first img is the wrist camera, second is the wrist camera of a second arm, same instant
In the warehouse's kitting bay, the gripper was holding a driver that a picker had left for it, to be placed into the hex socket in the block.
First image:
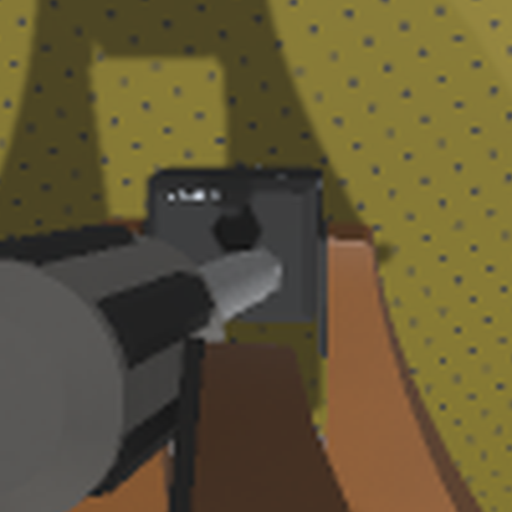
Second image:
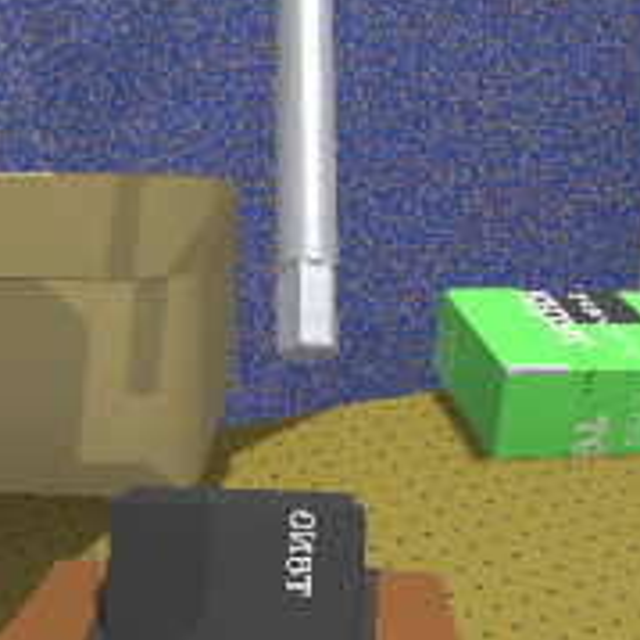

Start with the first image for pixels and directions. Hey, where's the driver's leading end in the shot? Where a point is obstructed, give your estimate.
(259, 271)

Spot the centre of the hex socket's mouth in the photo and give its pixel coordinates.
(236, 229)

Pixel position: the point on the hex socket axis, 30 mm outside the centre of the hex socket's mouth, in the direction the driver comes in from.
(217, 252)

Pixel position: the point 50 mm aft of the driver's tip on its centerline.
(195, 300)

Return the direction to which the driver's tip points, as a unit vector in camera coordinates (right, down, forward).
[0.13, -0.26, 0.96]

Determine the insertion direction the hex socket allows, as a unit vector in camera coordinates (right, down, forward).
[0.06, -0.32, 0.94]

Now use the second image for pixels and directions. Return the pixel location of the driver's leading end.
(308, 355)

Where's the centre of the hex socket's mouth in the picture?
(260, 505)

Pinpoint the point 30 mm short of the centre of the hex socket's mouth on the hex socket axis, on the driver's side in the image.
(276, 244)

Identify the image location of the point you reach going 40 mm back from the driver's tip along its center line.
(304, 43)

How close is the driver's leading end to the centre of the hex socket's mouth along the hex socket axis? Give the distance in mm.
15.9 mm

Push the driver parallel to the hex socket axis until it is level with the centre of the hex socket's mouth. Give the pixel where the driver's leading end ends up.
(300, 501)

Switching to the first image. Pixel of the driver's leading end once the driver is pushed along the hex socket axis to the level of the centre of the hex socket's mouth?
(267, 258)

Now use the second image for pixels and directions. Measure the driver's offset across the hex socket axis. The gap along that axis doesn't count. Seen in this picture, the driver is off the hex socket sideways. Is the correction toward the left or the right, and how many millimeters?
Toward the left, 4.2 mm

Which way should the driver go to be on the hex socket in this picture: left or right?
left

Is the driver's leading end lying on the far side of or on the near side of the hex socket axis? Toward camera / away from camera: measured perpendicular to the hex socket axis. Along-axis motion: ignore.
near side

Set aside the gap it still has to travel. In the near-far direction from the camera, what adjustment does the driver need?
Move it farther from the camera.

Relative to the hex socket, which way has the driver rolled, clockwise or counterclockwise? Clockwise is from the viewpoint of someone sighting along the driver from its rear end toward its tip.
counterclockwise

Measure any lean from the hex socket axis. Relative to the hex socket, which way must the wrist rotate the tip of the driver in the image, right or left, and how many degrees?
Left, 4 degrees

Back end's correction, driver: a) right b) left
a

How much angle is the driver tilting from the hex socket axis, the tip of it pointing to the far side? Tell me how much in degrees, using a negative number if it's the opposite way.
-4

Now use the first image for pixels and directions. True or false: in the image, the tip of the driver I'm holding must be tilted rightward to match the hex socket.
False
